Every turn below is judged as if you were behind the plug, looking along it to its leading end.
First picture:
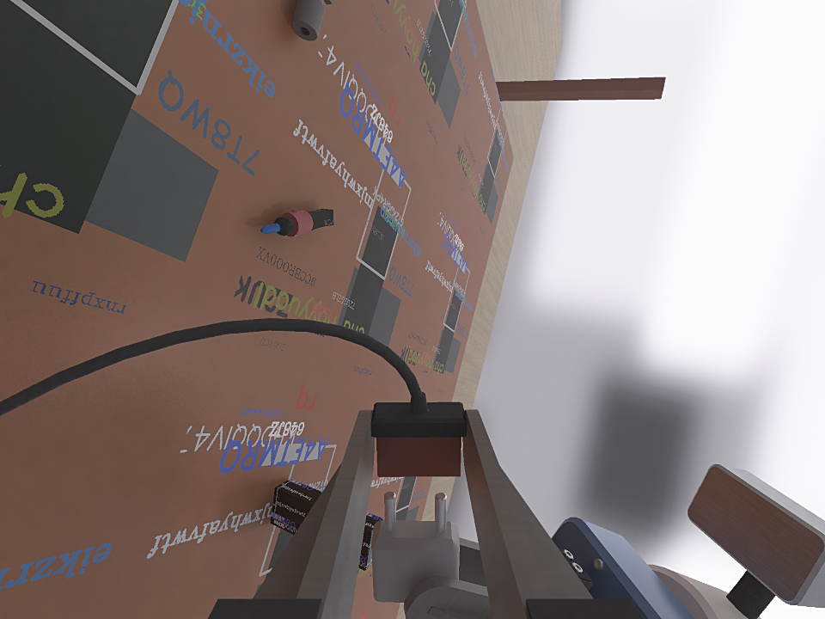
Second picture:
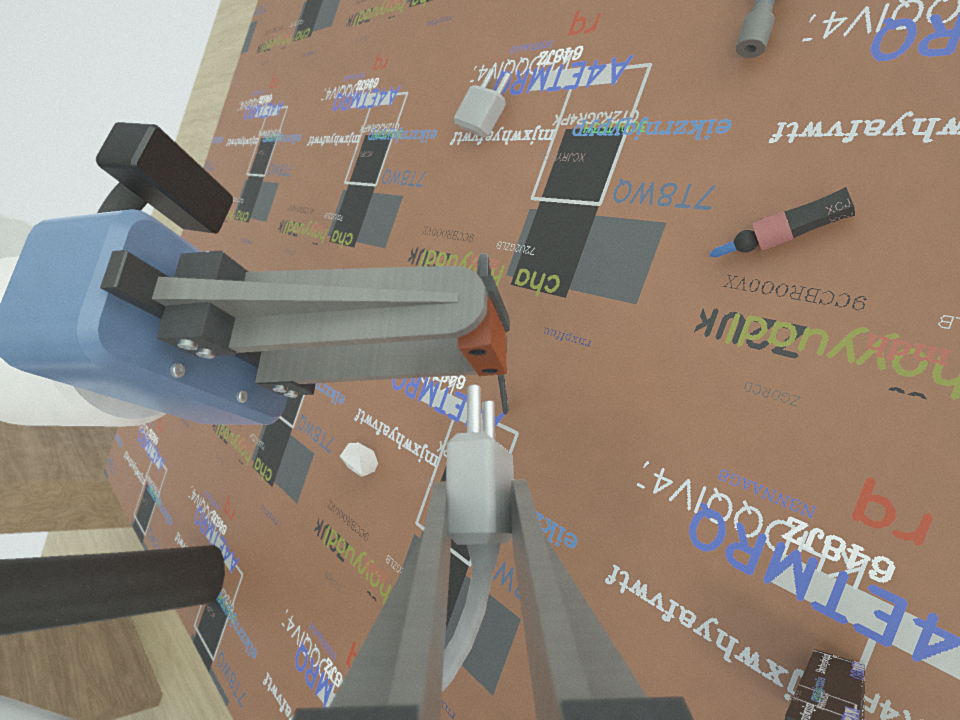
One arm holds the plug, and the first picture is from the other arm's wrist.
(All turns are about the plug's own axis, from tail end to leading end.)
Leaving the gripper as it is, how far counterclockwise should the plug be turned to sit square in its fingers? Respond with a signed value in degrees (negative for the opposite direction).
-15

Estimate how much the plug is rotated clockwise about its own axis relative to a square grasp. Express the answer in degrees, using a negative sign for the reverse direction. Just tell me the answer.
-15
